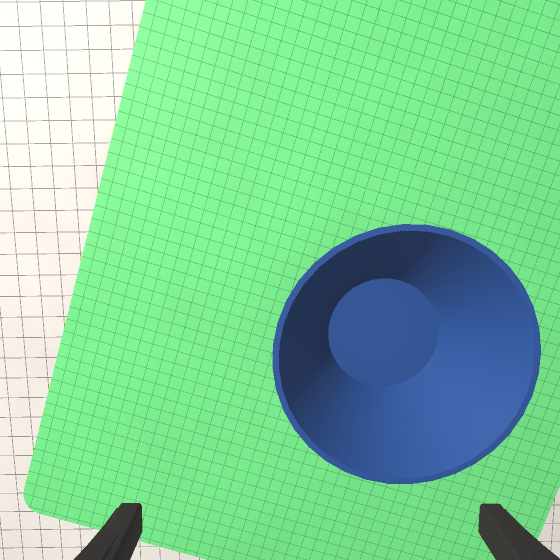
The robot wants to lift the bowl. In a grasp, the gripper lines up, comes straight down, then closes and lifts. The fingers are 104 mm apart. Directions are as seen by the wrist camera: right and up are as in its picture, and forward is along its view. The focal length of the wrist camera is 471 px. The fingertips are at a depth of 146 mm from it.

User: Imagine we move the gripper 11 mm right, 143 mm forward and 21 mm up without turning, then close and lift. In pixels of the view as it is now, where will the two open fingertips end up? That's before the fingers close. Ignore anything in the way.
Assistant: (227, 364) and (397, 365)

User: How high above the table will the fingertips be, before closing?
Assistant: 28 mm

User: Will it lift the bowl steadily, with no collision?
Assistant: No
